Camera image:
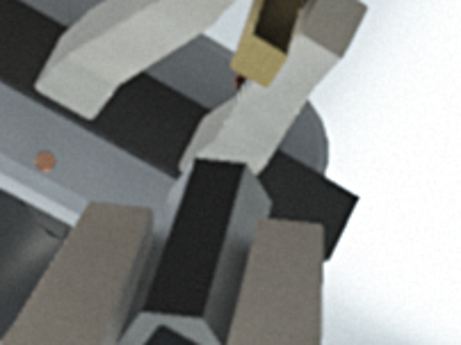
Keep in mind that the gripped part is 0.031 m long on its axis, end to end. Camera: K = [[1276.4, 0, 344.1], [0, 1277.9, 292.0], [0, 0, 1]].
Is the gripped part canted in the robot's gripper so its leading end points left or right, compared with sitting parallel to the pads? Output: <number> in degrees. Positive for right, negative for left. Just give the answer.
0
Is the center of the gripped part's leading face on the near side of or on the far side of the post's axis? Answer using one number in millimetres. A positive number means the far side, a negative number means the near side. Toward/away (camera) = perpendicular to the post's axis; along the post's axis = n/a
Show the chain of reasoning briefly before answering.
Leading end at [220, 196], post at [258, 62]
Gap along the axis ≈ 30.9 mm
Pushed straight on, it lands at [255, 79]
Its miss has a component of 17.7 px to the far side
Scale that way ≈ 6.11 px/mm
Offset = 17.7 / 6.11 = 2.9 mm
Answer: 2.9
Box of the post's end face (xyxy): [229, 33, 288, 89]
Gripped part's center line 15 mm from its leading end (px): [199, 266]
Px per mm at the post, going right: 7.0
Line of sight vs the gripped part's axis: 35°
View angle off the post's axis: 29°
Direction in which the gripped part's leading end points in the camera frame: [0.09, -0.61, 0.79]
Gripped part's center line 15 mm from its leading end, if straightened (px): [199, 266]
